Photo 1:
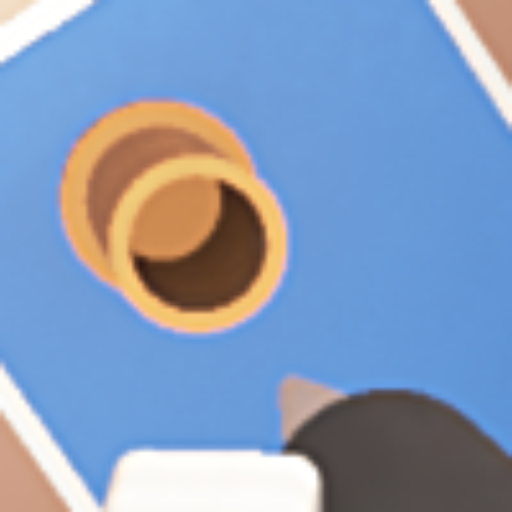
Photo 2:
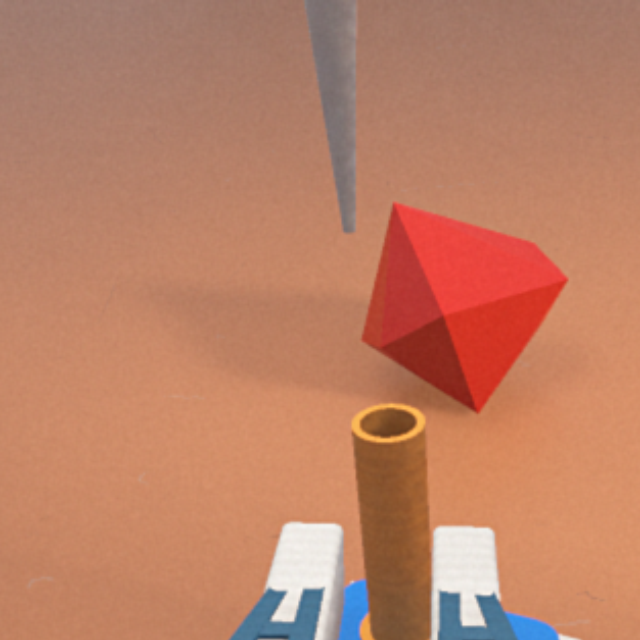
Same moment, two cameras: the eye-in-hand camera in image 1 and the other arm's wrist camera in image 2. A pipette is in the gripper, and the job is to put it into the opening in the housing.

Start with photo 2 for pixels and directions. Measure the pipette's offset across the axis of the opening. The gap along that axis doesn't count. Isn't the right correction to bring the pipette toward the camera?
No
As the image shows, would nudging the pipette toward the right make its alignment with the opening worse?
No
